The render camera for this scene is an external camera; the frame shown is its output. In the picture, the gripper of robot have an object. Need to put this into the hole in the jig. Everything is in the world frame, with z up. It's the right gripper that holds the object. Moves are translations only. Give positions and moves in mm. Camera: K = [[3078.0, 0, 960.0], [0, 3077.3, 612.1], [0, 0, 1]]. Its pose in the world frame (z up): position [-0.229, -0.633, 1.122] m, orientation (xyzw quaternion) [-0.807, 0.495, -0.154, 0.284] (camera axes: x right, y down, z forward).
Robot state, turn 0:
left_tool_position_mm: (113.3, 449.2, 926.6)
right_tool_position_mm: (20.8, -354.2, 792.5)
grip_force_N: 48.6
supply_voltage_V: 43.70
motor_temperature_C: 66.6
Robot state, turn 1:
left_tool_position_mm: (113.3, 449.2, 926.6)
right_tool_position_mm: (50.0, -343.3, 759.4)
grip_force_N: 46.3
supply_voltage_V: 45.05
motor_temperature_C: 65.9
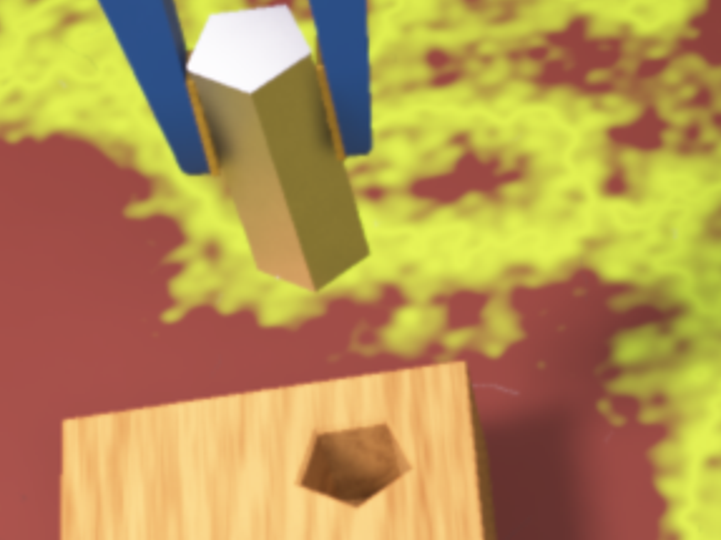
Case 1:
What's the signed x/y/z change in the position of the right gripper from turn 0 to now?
(29.2, 10.9, -33.1)
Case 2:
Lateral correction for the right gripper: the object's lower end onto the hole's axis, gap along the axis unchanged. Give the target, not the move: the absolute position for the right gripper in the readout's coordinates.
(35.9, -353.0, 759.4)
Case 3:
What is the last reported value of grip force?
46.3 N
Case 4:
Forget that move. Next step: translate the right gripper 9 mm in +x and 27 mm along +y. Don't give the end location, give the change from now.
(9.0, 27.0, 0.0)
